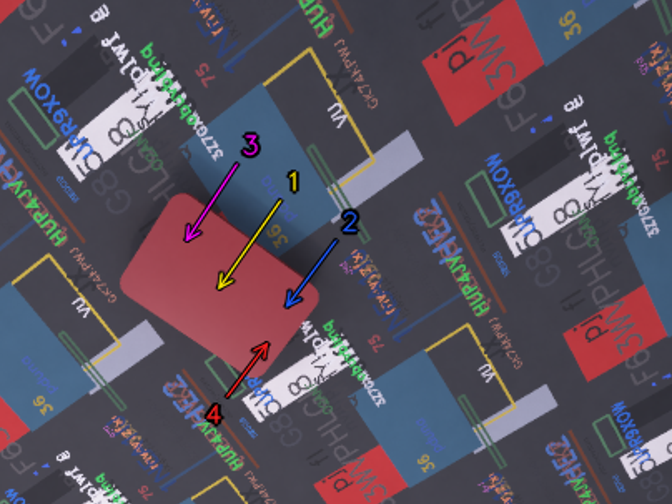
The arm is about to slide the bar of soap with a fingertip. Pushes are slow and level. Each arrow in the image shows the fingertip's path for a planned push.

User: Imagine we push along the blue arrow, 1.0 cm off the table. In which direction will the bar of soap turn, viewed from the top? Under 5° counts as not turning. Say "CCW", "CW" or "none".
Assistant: CW

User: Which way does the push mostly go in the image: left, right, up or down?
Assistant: down

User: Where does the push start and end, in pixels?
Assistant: From (336, 240) to (287, 305)
